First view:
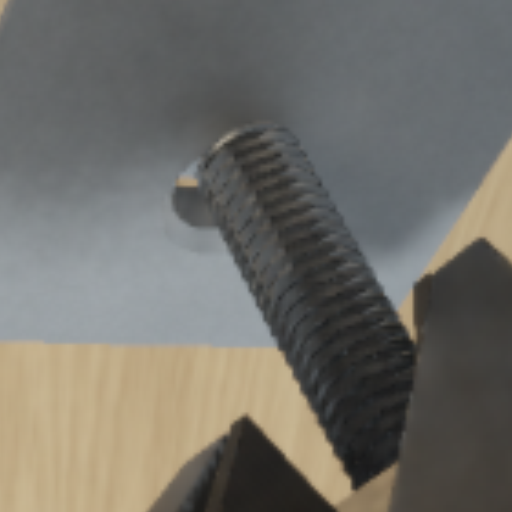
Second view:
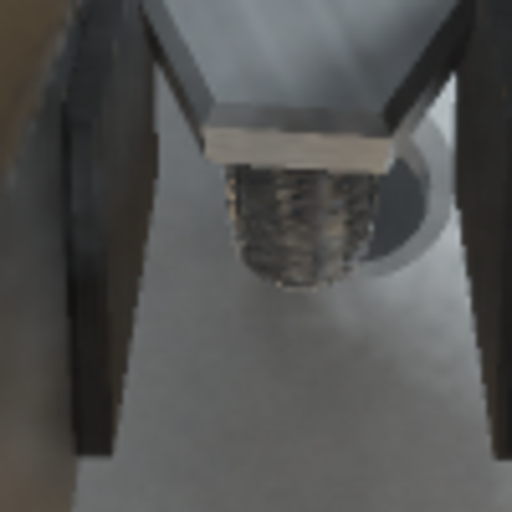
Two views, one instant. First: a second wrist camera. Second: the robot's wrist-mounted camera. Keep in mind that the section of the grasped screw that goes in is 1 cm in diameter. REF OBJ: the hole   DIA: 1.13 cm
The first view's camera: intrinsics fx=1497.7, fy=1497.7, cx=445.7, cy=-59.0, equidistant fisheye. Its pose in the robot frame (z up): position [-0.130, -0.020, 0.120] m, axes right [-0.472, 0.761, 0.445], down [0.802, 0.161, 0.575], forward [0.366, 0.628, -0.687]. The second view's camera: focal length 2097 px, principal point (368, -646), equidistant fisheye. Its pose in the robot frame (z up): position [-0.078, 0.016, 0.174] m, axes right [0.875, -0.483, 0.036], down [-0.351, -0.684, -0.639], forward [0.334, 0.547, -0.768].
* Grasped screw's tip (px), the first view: (246, 161)
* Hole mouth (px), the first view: (236, 198)
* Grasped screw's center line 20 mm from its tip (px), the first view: (336, 328)
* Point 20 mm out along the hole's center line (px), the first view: (323, 363)
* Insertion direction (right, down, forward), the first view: [-0.44, -0.58, 0.69]
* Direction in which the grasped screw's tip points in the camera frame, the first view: [-0.44, -0.58, 0.69]
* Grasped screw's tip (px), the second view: (300, 223)
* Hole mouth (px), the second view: (350, 180)
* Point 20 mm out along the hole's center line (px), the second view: (360, 82)
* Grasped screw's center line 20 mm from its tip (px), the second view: (302, 132)
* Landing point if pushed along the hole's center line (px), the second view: (300, 224)
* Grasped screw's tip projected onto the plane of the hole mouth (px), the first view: (245, 160)

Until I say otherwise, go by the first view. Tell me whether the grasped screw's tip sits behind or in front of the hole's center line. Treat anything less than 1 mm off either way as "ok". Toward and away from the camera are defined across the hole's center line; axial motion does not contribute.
In front

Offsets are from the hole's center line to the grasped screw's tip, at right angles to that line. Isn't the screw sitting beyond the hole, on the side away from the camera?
No

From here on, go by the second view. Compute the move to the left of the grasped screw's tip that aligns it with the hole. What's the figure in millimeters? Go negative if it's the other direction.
-3

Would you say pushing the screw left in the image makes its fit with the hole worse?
Yes

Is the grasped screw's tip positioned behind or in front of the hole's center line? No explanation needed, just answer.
In front

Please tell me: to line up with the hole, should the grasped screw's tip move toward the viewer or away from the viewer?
Away
